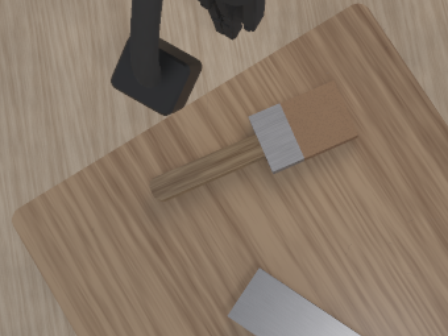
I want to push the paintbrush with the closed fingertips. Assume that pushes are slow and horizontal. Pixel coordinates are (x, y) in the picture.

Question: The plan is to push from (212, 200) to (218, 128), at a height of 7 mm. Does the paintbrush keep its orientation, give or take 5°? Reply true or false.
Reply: false

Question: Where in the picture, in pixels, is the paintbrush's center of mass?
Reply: (267, 142)

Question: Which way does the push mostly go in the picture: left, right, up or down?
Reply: up
